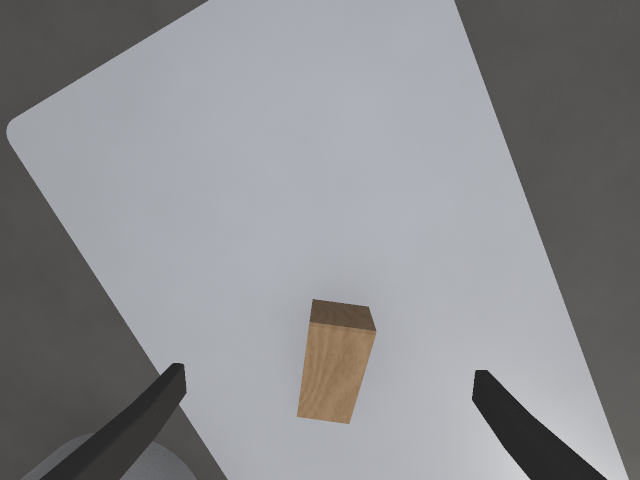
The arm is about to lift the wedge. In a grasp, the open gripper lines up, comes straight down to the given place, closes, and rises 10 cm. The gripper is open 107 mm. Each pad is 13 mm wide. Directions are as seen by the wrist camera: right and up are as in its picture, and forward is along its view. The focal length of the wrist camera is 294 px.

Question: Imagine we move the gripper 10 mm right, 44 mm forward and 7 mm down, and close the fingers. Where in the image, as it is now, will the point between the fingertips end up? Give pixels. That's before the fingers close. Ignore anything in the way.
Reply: (344, 355)

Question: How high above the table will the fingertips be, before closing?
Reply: 3 mm

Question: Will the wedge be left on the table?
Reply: No

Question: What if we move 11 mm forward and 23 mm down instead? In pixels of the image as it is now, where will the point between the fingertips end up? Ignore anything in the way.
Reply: (326, 426)

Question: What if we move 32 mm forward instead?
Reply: (325, 350)

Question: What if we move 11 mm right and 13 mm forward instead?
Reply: (352, 367)

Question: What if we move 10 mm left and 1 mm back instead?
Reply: (301, 383)
